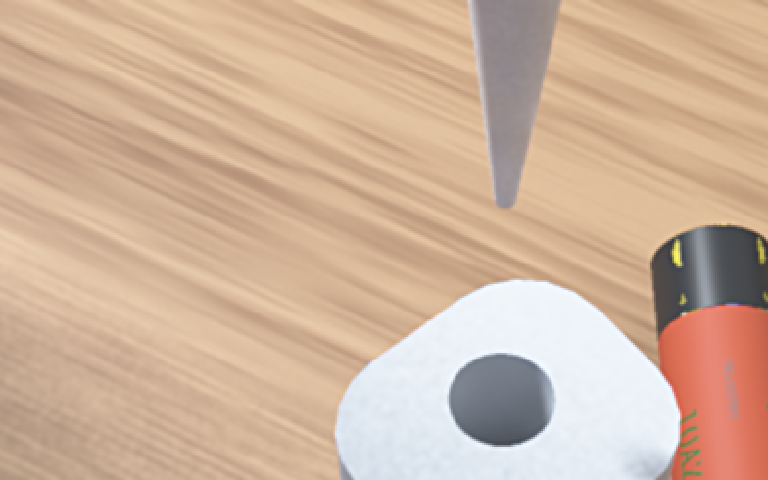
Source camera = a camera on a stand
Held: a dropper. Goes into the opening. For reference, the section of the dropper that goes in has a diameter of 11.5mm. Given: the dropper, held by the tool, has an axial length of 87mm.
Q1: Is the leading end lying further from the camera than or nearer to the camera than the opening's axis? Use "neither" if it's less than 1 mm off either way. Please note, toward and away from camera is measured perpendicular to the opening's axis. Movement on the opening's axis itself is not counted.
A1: further
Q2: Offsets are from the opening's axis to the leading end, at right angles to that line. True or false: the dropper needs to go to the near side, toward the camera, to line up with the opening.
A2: True
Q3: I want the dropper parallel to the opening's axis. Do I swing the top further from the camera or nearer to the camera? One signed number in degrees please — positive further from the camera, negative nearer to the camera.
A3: 0
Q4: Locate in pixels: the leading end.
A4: (505, 200)
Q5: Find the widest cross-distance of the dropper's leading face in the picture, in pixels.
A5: 22
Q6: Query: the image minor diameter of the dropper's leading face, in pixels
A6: 18
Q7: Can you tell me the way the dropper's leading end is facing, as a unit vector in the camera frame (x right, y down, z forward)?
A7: [0.00, 0.42, 0.91]
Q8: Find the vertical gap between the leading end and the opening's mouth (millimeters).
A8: 32.9
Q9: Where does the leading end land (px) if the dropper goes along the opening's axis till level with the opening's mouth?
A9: (497, 361)
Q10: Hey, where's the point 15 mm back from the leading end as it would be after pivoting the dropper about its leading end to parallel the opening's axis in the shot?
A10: (509, 110)
